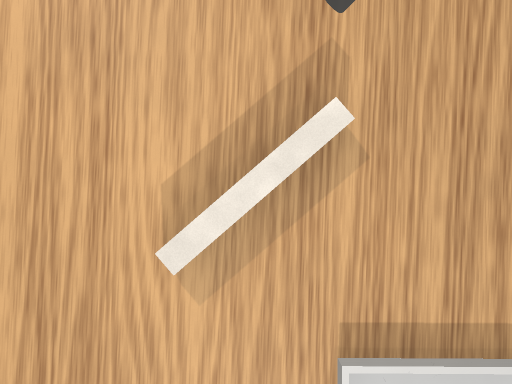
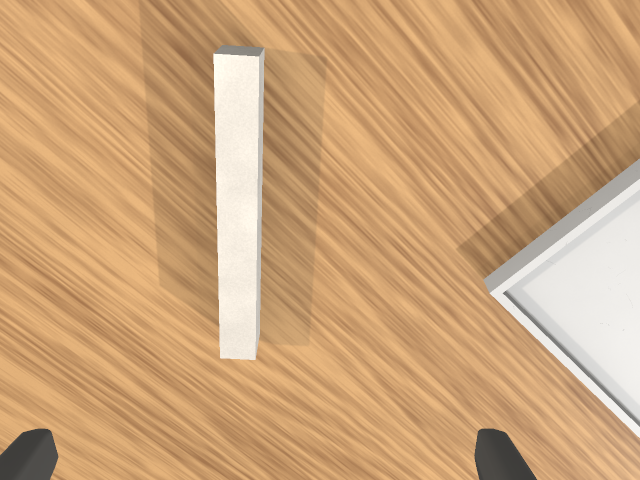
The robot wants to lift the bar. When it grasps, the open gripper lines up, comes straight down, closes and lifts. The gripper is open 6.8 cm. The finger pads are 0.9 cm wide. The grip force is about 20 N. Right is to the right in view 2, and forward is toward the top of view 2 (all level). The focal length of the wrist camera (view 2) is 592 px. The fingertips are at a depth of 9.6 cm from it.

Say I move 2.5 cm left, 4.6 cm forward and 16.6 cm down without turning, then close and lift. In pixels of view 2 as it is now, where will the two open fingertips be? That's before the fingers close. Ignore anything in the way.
(142, 22) and (322, 20)

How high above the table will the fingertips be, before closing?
0.9 cm

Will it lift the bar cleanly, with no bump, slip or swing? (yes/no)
no

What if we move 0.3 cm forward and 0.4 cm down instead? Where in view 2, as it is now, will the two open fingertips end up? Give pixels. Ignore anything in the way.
(62, 413) and (471, 413)
